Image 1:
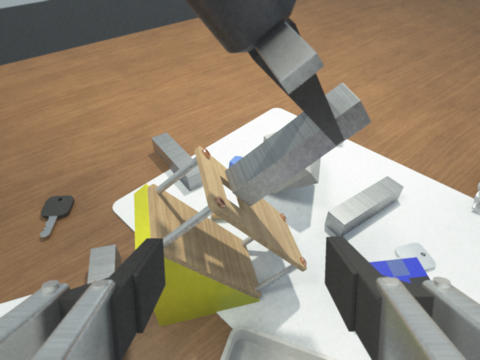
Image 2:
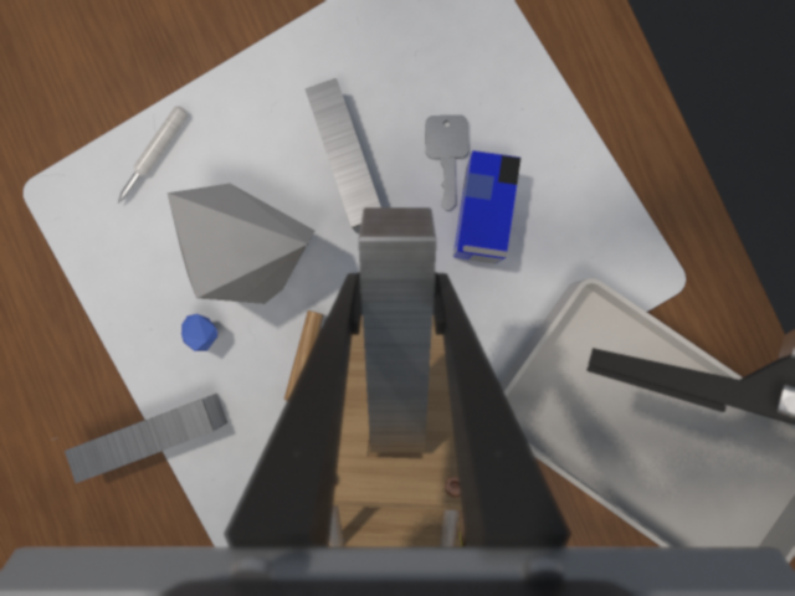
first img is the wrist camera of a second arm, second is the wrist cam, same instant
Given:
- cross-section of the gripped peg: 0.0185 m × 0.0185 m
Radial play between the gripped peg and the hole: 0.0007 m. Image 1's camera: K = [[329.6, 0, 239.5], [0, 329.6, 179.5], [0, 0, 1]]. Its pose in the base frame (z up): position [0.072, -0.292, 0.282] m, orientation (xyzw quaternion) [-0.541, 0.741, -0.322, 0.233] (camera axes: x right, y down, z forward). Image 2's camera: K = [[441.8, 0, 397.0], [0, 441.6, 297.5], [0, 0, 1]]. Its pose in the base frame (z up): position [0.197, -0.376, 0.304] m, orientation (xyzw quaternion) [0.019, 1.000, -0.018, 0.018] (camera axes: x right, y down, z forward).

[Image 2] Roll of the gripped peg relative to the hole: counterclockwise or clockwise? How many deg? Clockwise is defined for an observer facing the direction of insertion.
Counterclockwise, 3°
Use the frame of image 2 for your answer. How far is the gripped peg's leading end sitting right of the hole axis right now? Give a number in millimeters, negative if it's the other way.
0
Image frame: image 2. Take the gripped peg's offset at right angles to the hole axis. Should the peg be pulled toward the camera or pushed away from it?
pushed
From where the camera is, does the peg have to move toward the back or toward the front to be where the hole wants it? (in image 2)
back
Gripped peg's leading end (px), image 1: (237, 189)
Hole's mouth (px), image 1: (233, 194)
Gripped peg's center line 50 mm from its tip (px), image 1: (307, 138)
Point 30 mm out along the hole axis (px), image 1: (273, 165)
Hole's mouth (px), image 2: (396, 434)
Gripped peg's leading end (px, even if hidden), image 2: (397, 431)
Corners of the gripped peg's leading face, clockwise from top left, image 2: (374, 412), (420, 412), (422, 452), (372, 452)
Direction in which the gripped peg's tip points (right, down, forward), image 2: [0.00, 0.82, 0.57]
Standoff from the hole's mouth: 4 mm
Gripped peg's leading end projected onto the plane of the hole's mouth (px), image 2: (397, 439)
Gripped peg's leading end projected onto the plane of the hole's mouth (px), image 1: (231, 193)
